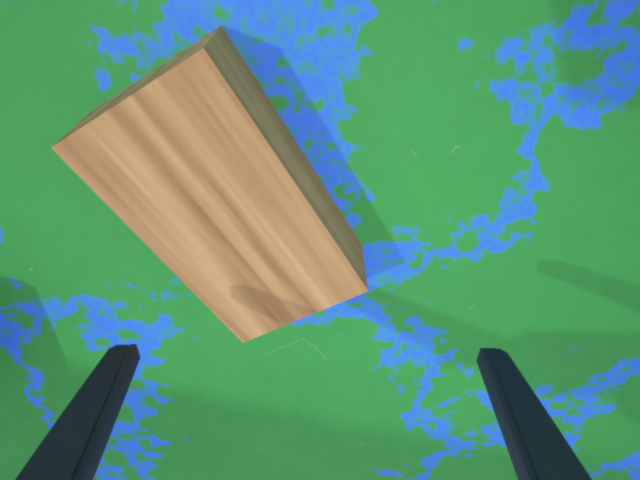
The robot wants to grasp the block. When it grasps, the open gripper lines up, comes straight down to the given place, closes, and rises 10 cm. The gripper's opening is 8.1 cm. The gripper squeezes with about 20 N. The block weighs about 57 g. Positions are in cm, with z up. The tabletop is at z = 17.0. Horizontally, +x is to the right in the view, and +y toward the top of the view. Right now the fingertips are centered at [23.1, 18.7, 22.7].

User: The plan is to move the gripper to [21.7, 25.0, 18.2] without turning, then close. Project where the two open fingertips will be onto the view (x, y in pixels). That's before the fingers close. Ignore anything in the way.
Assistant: [82, 23] and [422, 31]

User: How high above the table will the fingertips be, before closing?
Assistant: 1.2 cm

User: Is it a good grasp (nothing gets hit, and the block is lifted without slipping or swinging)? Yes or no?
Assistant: No

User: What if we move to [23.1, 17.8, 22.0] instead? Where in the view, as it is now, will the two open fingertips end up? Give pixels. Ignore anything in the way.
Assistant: [157, 352] and [464, 355]

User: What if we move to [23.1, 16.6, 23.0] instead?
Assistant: [154, 415] and [464, 417]

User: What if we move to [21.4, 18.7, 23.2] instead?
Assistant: [60, 365] and [412, 369]

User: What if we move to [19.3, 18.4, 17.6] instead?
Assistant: [77, 235] and [321, 239]
